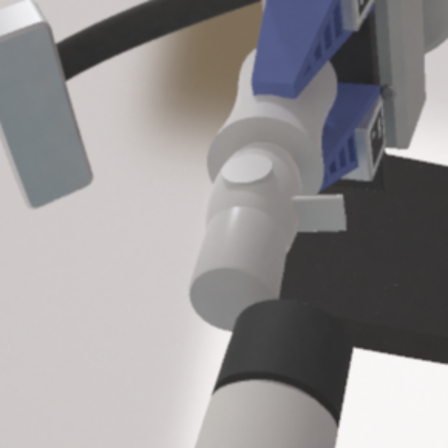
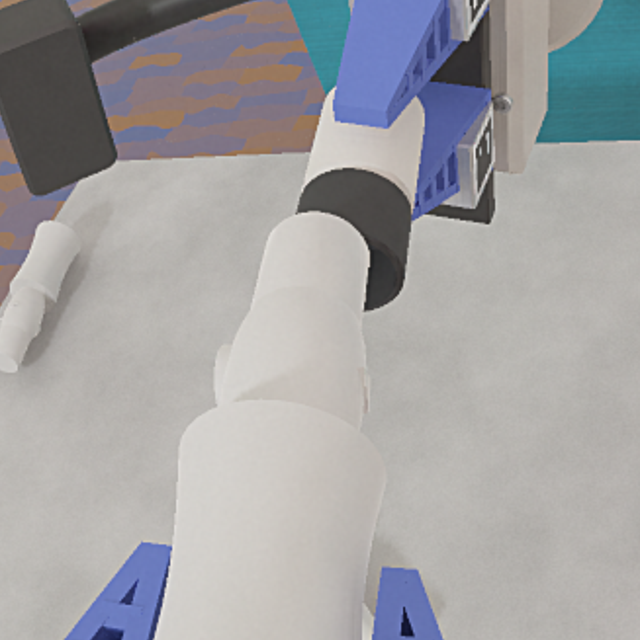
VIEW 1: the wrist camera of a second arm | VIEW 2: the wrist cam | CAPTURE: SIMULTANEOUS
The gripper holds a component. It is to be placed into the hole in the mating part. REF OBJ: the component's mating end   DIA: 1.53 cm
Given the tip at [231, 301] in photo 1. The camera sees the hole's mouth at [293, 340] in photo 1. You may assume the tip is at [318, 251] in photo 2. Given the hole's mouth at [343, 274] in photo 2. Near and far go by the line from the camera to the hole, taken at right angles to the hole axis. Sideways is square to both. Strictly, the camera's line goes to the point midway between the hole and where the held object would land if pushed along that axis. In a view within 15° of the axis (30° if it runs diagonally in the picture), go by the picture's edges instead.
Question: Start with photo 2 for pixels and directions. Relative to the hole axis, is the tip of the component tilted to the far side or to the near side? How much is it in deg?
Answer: far side, 7 degrees
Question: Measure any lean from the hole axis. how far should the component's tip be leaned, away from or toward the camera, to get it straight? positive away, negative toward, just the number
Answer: -7°
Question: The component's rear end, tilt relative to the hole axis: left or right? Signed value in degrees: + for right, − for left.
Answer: +1
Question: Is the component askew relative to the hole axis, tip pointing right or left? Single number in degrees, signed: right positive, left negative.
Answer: -1
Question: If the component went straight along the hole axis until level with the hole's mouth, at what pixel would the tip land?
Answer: [324, 220]
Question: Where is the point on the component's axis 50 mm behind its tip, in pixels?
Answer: [272, 536]
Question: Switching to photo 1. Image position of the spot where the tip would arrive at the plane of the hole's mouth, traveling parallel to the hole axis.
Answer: [221, 330]
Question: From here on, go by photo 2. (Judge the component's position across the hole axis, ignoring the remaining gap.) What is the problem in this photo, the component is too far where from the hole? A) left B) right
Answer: A
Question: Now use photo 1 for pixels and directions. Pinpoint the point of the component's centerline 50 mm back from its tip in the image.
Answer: [271, 144]
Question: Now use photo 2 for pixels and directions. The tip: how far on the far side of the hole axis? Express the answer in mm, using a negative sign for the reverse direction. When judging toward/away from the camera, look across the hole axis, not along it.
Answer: -11
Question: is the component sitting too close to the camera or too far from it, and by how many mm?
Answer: too close to the camera, 11 mm
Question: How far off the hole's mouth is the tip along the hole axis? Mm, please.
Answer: 6 mm
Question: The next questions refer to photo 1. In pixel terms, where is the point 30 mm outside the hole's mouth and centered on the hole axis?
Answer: [326, 220]
